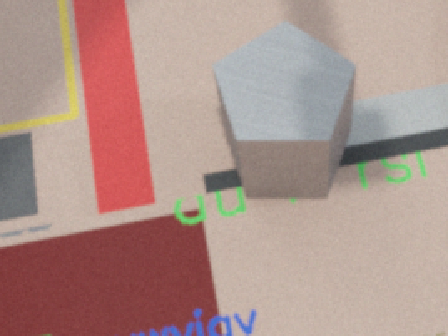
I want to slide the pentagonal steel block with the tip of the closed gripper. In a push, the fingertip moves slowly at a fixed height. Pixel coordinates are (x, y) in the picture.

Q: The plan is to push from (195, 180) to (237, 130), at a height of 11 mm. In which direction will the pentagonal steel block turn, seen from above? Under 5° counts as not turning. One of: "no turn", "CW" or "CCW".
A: CW
